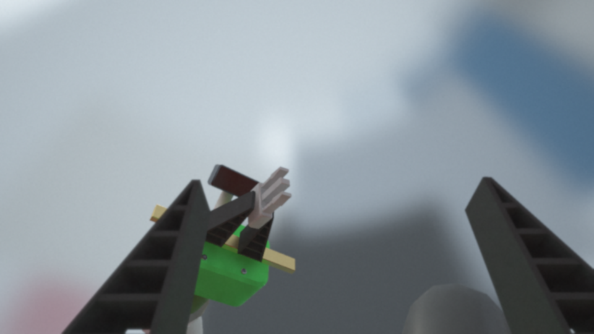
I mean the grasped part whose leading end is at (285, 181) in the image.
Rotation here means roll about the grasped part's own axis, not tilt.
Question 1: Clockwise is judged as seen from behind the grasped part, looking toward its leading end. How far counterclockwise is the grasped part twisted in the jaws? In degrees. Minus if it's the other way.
-12

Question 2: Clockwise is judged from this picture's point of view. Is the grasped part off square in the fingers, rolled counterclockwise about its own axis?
Yes
